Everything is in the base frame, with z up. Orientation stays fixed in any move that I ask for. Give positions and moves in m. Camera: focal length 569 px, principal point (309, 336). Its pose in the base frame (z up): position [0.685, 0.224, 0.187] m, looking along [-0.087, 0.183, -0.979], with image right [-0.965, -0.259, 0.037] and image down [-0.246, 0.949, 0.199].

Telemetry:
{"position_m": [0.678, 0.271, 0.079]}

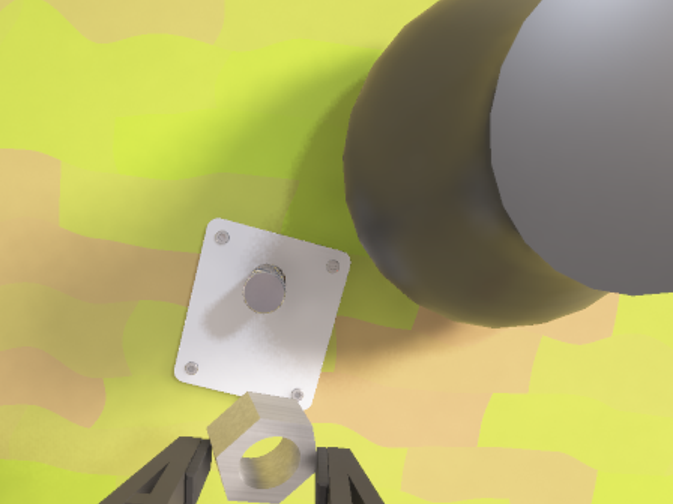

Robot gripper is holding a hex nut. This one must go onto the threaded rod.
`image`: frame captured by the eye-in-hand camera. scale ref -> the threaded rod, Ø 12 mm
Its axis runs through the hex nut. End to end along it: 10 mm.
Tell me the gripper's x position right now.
0.678 m
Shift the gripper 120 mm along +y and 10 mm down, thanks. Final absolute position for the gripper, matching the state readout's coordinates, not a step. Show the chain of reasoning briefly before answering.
Now at [0.678, 0.271, 0.079]
Move by [0.000, 0.120, -0.010]
x: 0.678 + 0.000 = 0.678
y: 0.271 + 0.120 = 0.391
z: 0.079 - 0.010 = 0.069
So: [0.678, 0.391, 0.069]
